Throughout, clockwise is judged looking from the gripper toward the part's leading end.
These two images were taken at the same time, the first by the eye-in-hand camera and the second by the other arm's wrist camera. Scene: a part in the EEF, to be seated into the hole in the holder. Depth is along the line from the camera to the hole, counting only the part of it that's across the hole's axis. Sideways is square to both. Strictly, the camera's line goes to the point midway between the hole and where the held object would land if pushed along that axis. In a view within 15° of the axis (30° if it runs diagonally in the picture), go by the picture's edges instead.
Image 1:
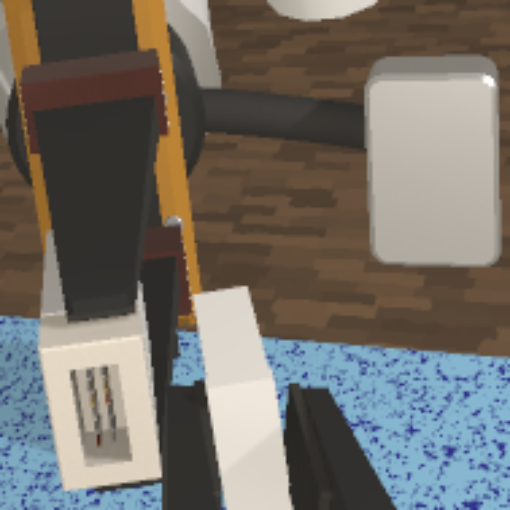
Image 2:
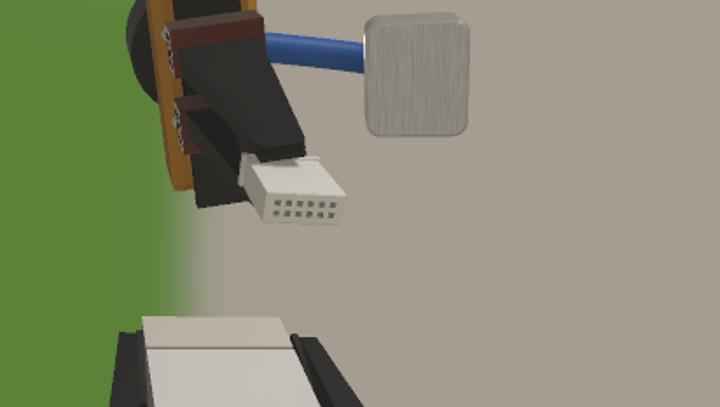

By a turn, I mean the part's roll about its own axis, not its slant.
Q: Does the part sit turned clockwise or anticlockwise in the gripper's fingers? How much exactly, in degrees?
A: 11.9° anticlockwise

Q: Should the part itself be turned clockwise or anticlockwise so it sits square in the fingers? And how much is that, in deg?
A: 11.9° clockwise
